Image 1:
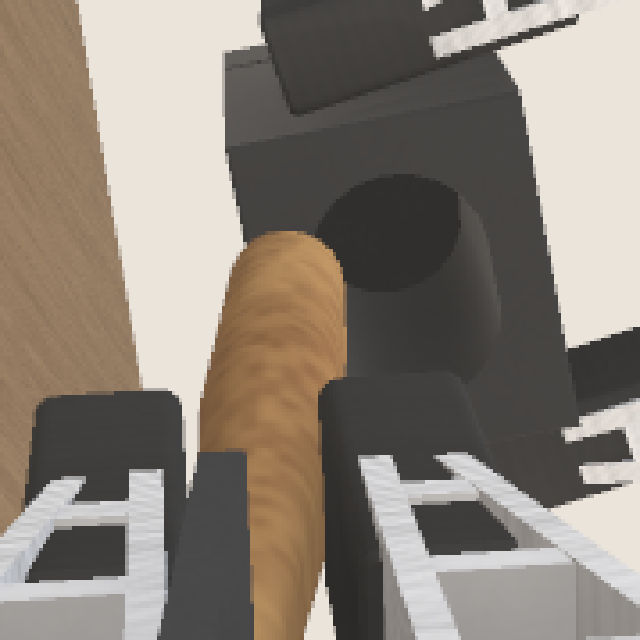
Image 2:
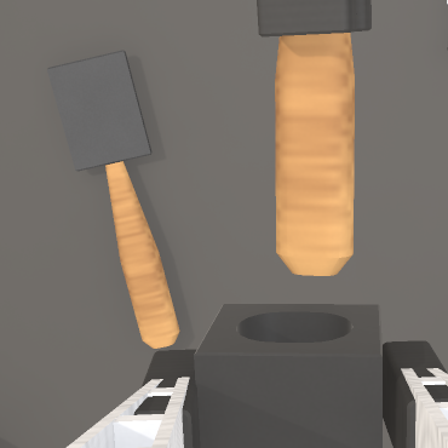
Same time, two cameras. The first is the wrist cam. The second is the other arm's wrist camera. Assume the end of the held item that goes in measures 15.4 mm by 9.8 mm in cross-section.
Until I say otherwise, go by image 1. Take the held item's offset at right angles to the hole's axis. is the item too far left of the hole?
yes
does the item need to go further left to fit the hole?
no
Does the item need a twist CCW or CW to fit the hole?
It needs an 8.7° twist CCW.
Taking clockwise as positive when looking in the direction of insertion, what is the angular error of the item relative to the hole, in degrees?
8.7°
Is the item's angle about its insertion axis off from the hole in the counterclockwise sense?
No.
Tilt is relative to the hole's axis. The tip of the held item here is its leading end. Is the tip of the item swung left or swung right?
It's swung right.
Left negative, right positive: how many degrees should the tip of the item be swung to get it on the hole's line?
-3.9°
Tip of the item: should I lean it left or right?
Left.
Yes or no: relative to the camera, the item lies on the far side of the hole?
No
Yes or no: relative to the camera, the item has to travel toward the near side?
No
